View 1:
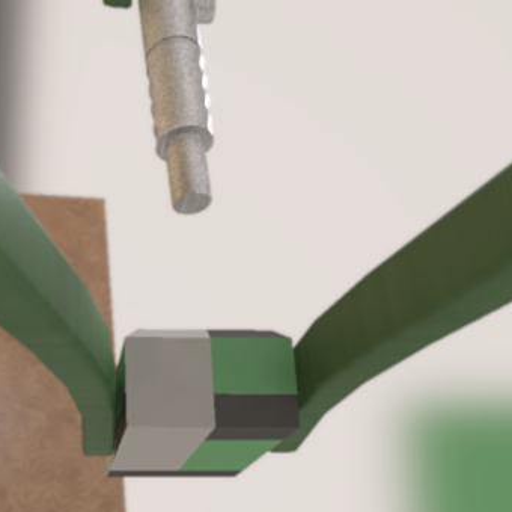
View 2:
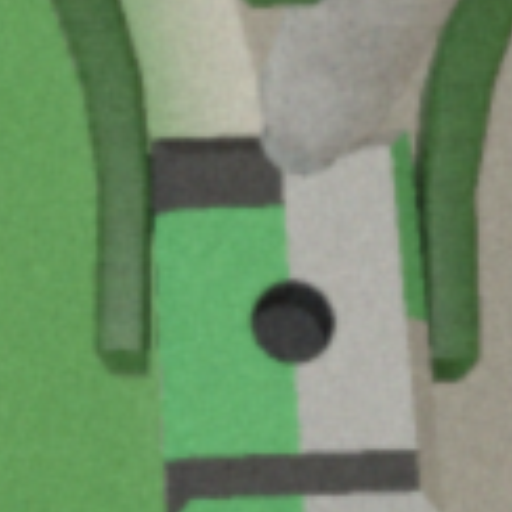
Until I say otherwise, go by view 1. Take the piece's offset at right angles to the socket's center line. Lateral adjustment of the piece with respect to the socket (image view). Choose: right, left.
Left
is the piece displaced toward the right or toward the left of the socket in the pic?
toward the right
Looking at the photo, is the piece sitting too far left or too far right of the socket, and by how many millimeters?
Too far right, 2.5 mm
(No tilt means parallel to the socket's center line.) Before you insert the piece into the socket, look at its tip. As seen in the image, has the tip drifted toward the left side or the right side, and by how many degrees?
The right side, 4 degrees
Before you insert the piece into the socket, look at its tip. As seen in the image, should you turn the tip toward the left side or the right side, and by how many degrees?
The left side, 4 degrees
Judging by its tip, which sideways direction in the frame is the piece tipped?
Right
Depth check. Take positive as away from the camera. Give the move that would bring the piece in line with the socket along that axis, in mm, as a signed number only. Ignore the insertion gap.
+10.4
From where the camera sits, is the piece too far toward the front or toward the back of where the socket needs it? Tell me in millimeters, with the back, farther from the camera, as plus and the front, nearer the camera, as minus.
-10.4 mm
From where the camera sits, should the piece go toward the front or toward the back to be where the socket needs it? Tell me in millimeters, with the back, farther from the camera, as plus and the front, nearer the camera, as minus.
+10.4 mm
